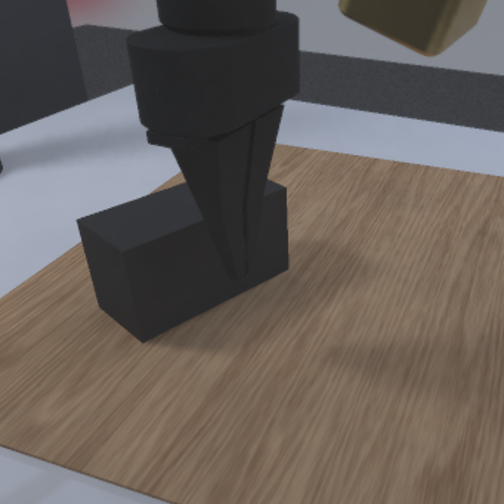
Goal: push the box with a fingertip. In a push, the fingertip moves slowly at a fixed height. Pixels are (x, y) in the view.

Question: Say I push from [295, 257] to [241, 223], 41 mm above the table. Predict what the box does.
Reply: It slides, and turns counterclockwise by about 20° (seen from above).
